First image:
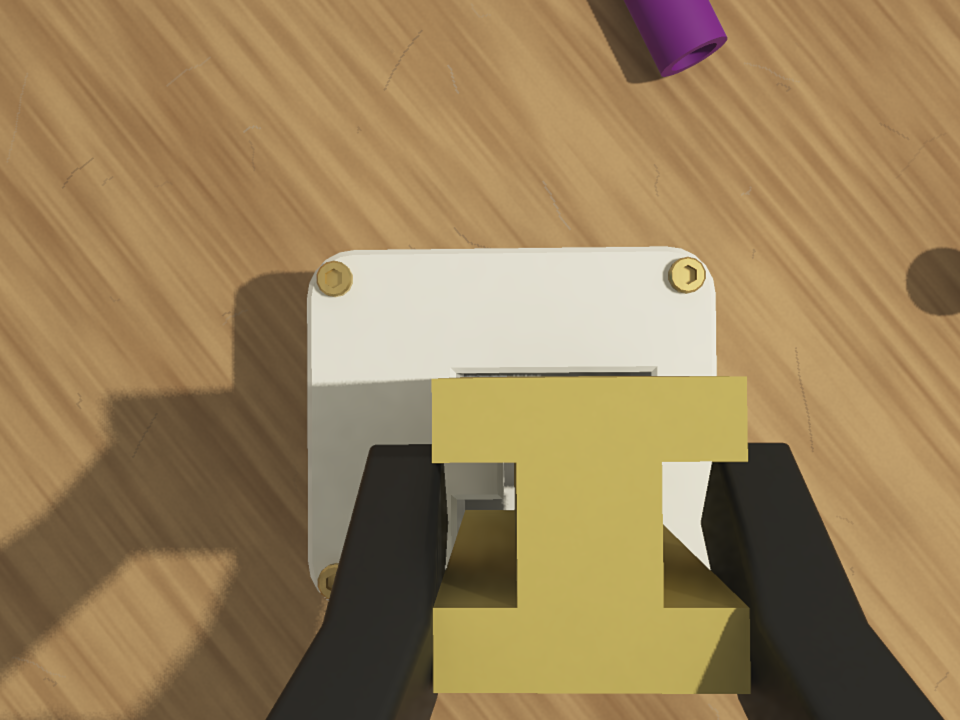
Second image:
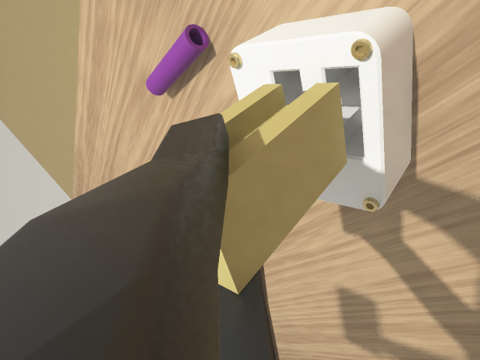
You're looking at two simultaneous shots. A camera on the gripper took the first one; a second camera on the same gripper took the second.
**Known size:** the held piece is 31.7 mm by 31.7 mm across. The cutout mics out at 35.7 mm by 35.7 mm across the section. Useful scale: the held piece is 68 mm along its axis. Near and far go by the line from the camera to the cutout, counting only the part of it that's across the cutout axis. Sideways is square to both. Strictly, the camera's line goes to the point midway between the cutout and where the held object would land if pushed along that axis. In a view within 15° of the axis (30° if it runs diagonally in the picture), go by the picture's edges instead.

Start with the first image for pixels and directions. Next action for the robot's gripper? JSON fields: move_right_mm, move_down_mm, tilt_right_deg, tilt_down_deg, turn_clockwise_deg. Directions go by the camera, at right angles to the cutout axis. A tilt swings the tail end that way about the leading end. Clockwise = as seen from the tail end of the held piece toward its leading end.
{"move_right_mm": 0.0, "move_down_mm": 1.3, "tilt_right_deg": 0, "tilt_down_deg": 0, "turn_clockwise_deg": 0}
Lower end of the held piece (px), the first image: (556, 467)
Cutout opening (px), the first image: (554, 470)
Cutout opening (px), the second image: (316, 114)
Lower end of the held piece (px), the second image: (304, 122)
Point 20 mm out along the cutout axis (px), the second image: (290, 138)
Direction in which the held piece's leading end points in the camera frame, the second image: [0.61, -0.54, 0.57]
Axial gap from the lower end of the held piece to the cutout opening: 7.3 mm
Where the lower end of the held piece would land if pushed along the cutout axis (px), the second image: (313, 114)
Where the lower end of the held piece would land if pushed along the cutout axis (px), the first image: (554, 463)
